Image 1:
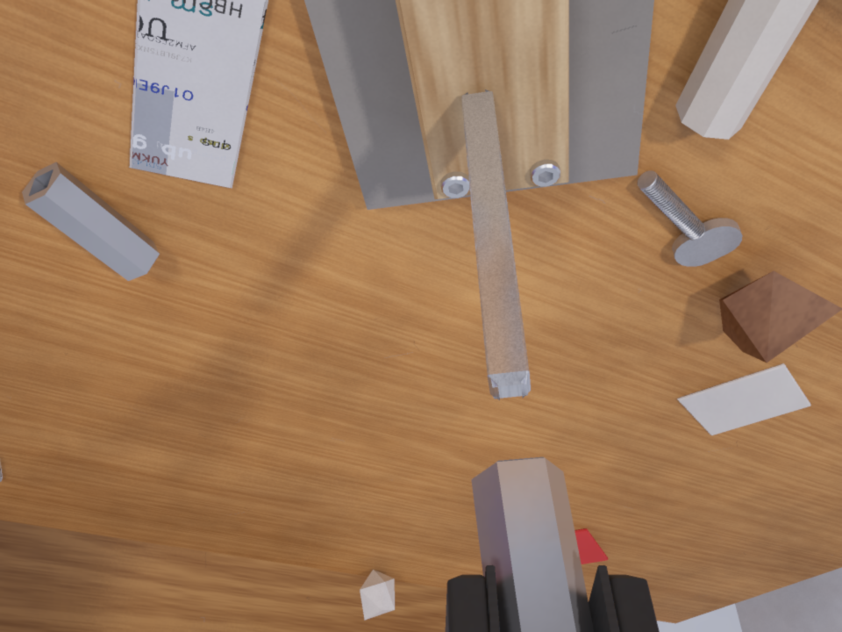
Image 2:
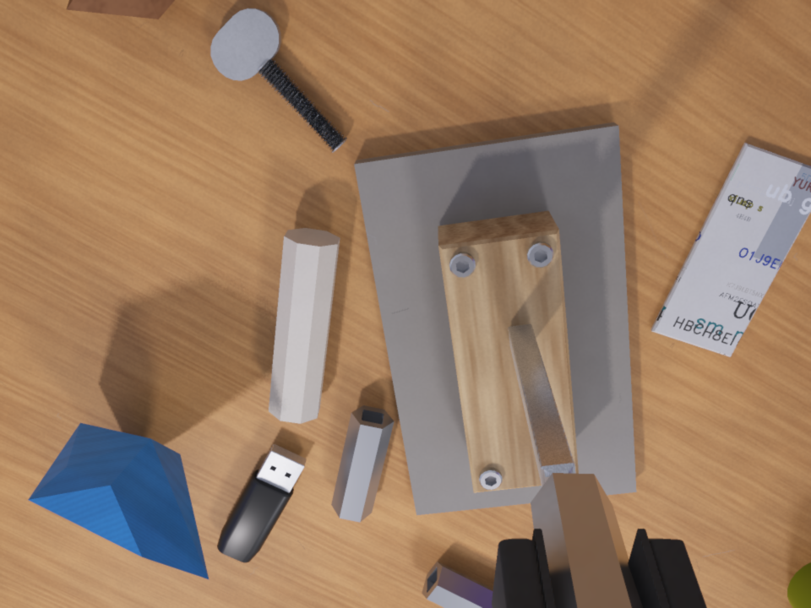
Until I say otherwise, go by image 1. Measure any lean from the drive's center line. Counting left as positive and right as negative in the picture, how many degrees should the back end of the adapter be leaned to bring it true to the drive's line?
2.5°
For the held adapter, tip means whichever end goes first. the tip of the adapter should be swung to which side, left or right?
right
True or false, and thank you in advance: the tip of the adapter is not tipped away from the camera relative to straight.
True
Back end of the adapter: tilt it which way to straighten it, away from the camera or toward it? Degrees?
Toward the camera, 3.1°
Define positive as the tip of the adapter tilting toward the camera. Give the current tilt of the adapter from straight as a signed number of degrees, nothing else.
3.1
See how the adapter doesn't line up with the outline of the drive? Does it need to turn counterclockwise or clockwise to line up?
clockwise
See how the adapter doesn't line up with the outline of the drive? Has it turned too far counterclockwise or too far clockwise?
counterclockwise
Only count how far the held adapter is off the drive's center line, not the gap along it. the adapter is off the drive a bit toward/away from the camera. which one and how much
away, 4 mm
